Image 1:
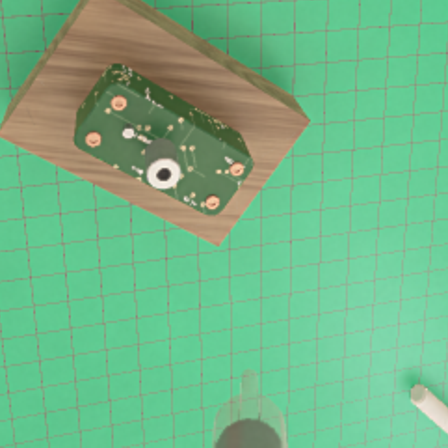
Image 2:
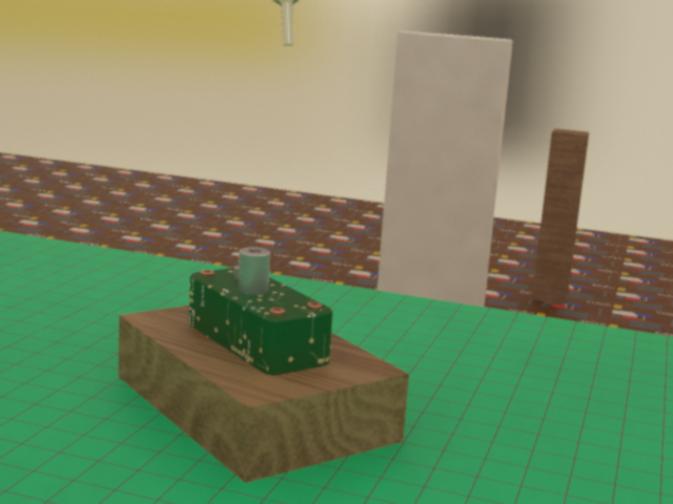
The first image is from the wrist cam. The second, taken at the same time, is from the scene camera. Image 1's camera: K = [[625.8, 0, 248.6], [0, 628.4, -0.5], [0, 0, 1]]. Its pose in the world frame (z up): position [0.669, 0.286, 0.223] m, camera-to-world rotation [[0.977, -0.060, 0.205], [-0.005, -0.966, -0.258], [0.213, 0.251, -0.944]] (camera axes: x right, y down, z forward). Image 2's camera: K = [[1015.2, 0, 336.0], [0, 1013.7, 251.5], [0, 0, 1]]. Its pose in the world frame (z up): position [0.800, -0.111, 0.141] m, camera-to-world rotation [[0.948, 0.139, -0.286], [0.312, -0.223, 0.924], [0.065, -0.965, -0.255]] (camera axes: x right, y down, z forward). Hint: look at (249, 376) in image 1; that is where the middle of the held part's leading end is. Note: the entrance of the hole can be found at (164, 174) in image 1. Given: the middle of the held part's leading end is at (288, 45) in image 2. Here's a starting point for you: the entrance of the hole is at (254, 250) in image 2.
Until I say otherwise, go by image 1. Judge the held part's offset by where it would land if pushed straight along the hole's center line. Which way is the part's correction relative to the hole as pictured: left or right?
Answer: Left
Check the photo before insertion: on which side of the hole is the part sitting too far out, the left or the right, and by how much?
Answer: The right, 9.8 mm
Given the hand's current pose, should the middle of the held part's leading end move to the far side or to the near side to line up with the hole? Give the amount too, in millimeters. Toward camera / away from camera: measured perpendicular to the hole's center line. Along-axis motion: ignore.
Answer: near side, 9.8 mm
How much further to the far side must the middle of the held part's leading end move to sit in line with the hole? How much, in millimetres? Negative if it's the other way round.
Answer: -9.8
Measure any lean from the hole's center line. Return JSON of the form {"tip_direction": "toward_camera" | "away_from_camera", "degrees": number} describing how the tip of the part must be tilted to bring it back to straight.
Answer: {"tip_direction": "toward_camera", "degrees": 17}
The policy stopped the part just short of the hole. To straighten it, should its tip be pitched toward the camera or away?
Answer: Its tip should be pitched toward the camera.
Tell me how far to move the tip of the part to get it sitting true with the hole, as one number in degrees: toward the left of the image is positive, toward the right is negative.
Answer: 9°
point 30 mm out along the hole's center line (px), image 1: (174, 236)
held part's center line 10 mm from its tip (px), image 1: (249, 408)
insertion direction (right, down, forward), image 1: [-0.21, -0.25, 0.94]
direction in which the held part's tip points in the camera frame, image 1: [0.00, 0.00, 1.00]
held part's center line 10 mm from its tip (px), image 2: (287, 12)
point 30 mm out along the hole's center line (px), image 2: (259, 160)
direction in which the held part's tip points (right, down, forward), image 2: [0.05, 1.00, -0.06]
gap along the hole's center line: 67.6 mm
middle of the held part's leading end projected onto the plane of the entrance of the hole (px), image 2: (277, 261)
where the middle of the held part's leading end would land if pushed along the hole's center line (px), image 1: (201, 194)
